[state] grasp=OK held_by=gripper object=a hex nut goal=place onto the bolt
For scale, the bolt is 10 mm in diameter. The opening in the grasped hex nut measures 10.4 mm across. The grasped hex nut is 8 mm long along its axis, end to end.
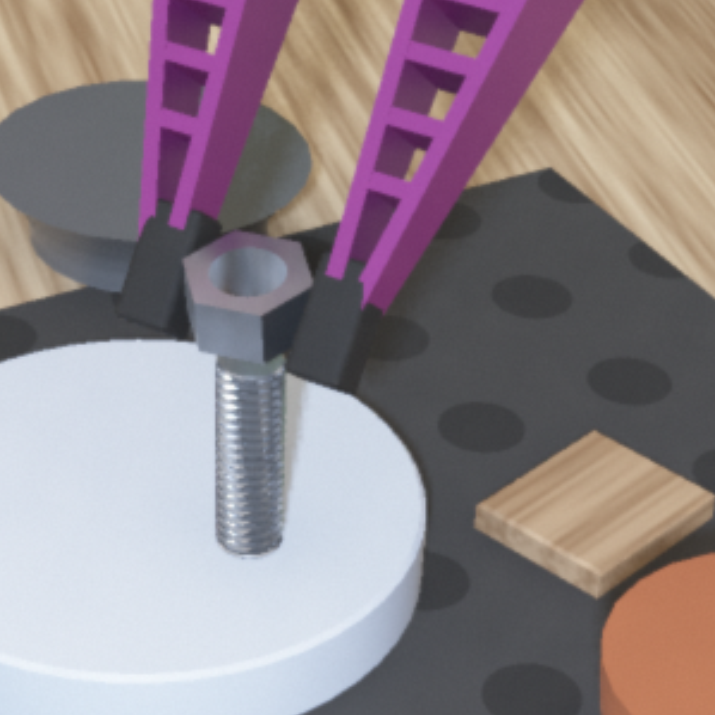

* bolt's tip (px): (250, 358)
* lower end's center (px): (250, 322)
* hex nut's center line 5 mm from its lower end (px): (249, 293)
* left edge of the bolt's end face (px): (215, 357)
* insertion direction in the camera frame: [-0.05, 0.73, 0.68]
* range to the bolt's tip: 32.0 cm
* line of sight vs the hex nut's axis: 50.7 deg
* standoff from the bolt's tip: 5.7 mm
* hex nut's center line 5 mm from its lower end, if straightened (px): (251, 290)
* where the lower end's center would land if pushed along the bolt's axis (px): (250, 358)

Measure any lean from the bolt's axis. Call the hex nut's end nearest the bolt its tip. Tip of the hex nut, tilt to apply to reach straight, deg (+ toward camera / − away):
7.2°

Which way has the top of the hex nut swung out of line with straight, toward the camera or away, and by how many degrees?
Toward the camera, 7.2°

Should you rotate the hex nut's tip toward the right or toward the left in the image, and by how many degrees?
Toward the left, 3.2°

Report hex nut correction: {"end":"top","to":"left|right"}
{"end":"top","to":"right"}
